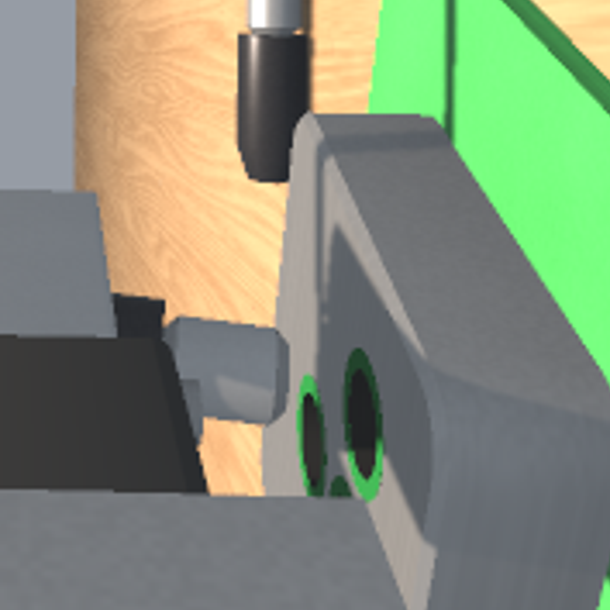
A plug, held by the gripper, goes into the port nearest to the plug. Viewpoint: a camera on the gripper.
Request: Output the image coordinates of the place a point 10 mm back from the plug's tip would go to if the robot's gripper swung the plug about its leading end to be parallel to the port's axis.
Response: (196, 376)

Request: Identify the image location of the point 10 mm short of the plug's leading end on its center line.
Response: (195, 366)

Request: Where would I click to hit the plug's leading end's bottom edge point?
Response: (284, 413)

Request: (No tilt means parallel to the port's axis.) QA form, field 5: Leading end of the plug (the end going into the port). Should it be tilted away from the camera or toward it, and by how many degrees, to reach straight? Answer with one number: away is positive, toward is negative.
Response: 6°

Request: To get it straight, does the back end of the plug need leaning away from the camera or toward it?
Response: Toward the camera

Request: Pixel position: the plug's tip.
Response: (286, 378)

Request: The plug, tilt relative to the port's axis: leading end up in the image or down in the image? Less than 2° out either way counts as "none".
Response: down

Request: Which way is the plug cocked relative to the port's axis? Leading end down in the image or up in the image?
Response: down

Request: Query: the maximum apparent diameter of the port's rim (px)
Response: 112

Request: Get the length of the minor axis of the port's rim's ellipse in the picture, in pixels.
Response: 28

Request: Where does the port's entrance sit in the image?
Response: (362, 423)

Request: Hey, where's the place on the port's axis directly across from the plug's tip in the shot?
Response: (293, 421)

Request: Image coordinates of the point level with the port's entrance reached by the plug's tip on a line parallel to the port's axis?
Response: (353, 379)

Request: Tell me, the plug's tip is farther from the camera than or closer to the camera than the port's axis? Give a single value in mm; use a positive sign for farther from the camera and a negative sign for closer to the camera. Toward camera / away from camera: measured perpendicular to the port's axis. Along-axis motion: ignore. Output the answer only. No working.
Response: 3

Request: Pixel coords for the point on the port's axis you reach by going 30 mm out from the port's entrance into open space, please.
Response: (85, 416)

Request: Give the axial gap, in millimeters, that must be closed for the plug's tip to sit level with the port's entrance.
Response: 7 mm

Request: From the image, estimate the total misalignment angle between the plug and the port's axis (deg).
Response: 8
